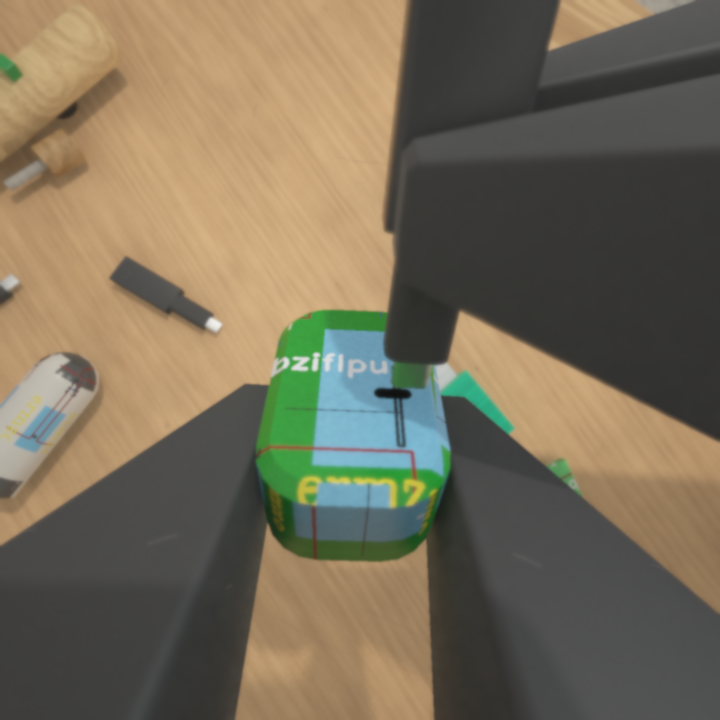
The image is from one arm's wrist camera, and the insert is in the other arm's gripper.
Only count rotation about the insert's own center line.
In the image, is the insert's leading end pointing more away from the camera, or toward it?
Away
